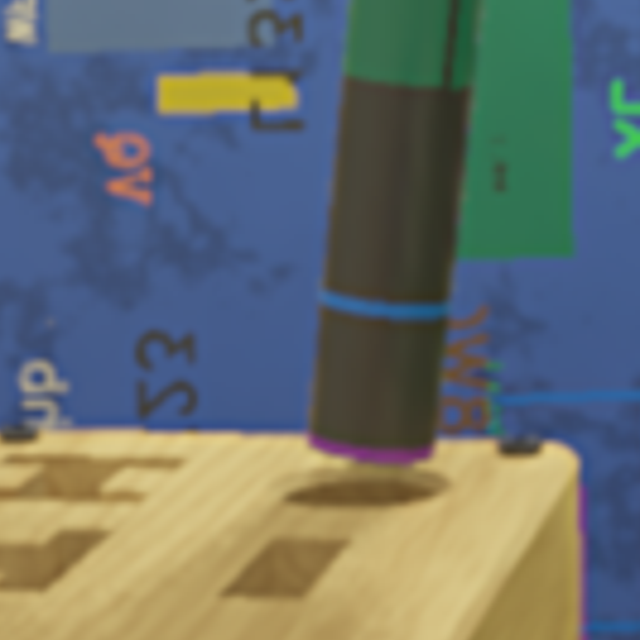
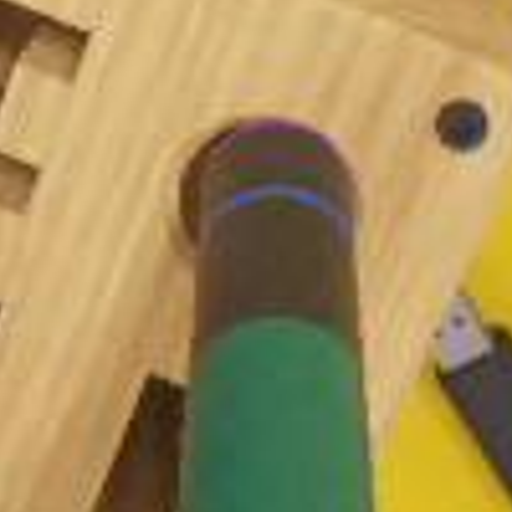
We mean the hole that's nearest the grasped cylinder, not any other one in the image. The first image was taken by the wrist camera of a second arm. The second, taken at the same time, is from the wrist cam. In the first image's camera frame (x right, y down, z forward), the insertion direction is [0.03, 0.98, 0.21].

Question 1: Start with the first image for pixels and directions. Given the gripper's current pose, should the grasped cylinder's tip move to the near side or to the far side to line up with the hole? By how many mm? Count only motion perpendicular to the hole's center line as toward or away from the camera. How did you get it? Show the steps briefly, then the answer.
The first image: leading end at (370, 449), hole at (360, 486)
The second image: leading end at (276, 187), hole at (261, 210)
Let g be the gap along the axis, d the offset away from the first image's camera, and s the offset to the right in the first image
s ≈ 1.1 mm
In the first image it looks 3.4 mm out along the axis: 0.97 g + 0.24 d = 3.4
In the second image it looks -2.2 mm out along the axis: 0.42 g - 0.9 d - 0.13 s = -2.2
Solving: g = 2.6 mm, d = 3.5 mm
Answer: Near side, 3.5 mm
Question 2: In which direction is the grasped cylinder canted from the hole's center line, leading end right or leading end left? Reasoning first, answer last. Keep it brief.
Leading end at (370, 449)
30 mm back along its center line: (402, 132)
If it were straight, that would be at (362, 131)
The difference has a component of 40.7 px right
At about 10.98 px/mm, that's 40.7 / 10.98 = 3.7 mm
Its tail end leans asin(3.7 / 30) = 7° that way, so its leading end points left
Answer: Left
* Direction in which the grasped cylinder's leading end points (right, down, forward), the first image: [-0.09, 0.97, 0.20]
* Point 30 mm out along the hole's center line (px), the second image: (207, 379)
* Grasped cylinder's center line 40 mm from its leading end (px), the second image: (276, 435)
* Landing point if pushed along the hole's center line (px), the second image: (280, 174)
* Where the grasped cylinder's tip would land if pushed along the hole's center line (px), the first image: (371, 476)
